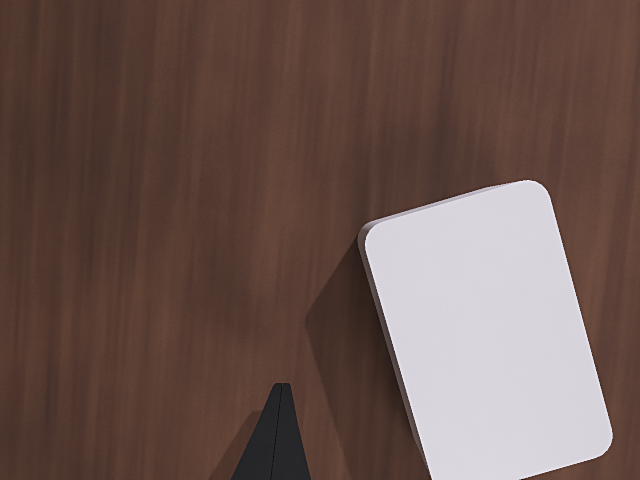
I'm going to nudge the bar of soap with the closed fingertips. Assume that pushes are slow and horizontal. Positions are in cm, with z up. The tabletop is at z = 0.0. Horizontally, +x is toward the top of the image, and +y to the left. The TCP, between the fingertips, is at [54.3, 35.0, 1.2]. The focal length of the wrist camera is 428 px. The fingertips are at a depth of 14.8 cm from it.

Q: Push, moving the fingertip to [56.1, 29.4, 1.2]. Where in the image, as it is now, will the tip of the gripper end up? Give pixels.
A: [443, 335]

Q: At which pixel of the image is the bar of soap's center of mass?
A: [474, 330]

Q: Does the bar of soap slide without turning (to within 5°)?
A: Yes.
